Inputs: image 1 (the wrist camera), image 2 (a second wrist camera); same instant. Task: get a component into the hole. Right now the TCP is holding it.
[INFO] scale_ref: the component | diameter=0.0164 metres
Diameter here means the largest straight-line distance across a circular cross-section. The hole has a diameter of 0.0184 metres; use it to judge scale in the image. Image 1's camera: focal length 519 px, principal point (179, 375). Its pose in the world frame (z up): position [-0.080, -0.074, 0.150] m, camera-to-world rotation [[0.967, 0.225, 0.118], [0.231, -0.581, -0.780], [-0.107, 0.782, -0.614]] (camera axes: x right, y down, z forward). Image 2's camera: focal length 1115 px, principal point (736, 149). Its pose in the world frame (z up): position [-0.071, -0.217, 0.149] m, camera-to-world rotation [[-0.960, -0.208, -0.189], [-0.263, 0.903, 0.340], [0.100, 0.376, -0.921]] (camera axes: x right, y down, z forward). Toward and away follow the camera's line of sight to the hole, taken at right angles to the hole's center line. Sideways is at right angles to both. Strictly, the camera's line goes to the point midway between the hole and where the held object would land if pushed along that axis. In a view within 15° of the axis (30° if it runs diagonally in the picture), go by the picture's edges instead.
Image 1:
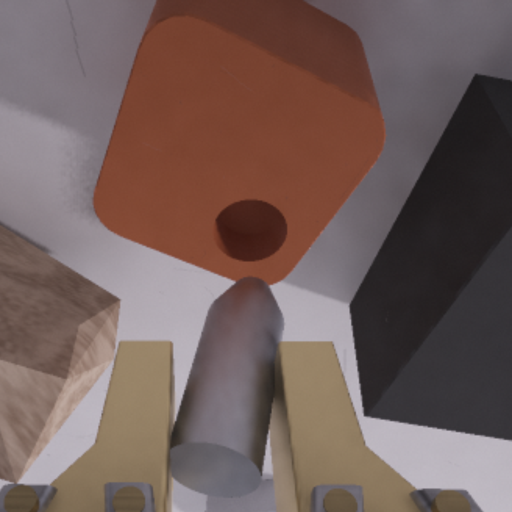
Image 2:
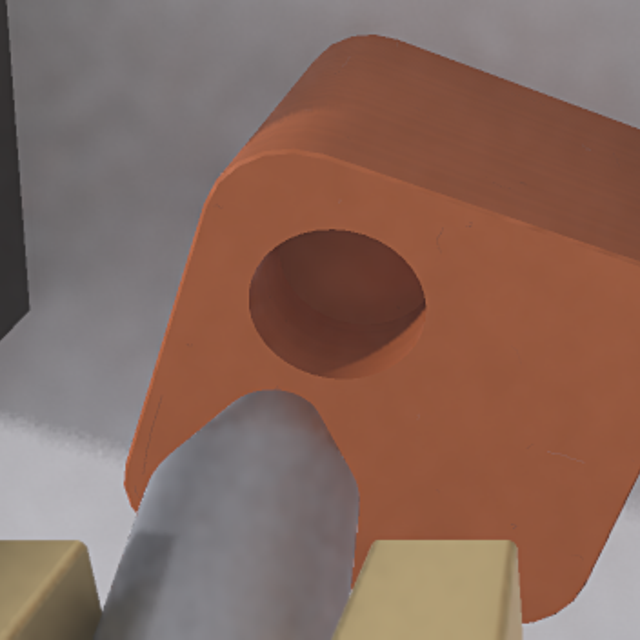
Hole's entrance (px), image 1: (249, 232)
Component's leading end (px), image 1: (251, 292)
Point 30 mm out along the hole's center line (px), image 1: (246, 318)
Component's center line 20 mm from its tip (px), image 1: (237, 356)
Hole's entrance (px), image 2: (338, 306)
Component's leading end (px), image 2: (271, 429)
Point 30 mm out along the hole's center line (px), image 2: (254, 491)
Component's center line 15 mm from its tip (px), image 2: (243, 554)
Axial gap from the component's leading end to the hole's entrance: 22 mm
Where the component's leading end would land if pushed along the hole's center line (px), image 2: (328, 306)
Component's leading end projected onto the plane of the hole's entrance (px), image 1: (253, 232)

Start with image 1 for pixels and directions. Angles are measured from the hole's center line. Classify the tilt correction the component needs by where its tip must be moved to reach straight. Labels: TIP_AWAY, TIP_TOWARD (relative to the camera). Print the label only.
TIP_TOWARD

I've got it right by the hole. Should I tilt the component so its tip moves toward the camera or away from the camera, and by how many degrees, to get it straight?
Tip toward the camera, 4°

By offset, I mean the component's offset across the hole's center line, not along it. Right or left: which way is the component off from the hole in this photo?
It's off to the right.

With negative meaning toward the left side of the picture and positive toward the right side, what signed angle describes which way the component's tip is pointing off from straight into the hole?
+7°

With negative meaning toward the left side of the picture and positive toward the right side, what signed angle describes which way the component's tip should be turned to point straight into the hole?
-7°
